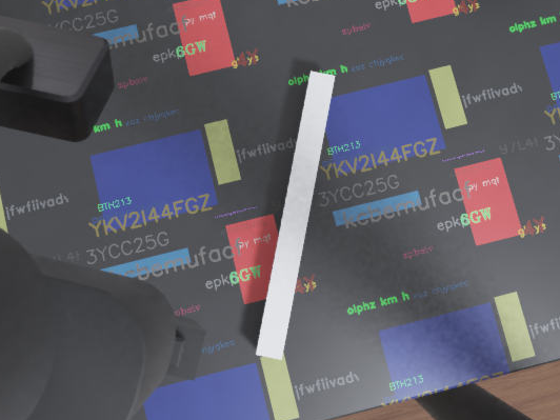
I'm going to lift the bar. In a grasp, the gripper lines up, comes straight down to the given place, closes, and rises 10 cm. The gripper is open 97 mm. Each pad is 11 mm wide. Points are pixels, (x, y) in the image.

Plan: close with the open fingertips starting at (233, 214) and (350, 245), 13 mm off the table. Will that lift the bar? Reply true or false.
true
